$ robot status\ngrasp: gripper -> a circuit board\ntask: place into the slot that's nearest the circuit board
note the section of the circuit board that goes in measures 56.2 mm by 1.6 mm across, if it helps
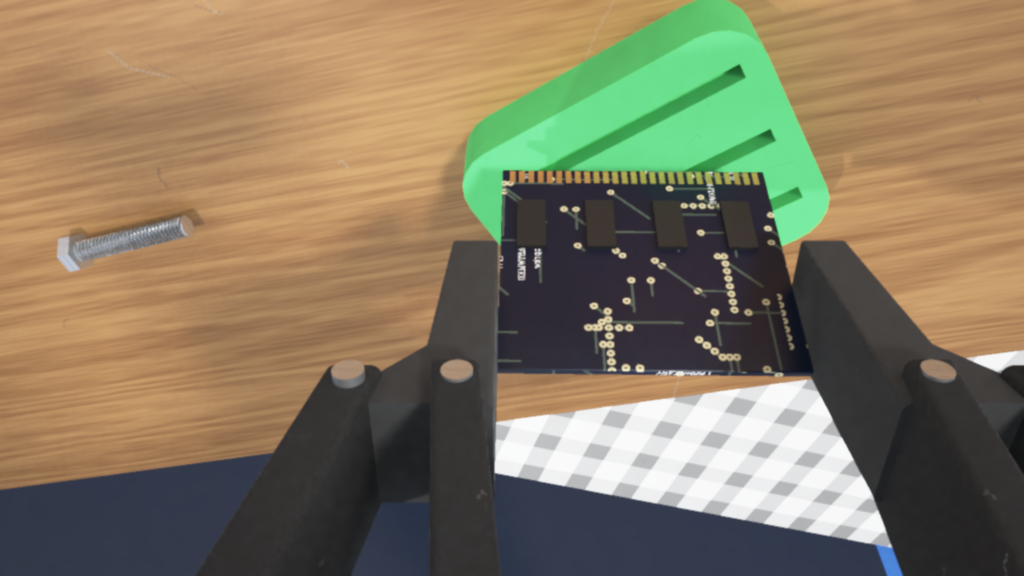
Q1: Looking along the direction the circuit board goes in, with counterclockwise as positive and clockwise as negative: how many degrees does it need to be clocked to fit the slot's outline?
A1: 32.2°
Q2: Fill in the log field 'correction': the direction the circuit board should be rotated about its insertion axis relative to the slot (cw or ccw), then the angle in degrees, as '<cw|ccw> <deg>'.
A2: ccw 32.2
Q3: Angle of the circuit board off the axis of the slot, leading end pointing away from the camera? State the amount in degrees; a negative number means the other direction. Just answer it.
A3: -10.1
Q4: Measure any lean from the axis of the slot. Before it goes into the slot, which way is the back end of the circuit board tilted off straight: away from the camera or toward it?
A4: The back end is tilted 10.1° away from the camera.
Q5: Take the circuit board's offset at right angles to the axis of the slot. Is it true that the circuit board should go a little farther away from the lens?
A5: No
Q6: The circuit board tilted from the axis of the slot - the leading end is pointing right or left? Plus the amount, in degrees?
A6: 3.0° right
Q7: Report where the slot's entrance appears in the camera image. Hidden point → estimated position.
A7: [621, 134]
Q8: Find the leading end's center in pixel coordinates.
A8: [632, 173]
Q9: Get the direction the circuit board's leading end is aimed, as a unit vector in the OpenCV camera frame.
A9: [0.01, -0.79, 0.62]
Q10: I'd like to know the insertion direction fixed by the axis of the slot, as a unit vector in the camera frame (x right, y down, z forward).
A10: [0.01, -0.66, 0.75]
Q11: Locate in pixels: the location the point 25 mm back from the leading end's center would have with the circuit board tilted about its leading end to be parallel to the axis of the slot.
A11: [645, 244]
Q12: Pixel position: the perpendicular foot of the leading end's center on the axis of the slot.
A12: [626, 164]
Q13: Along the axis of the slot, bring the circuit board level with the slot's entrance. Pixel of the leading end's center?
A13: [626, 142]
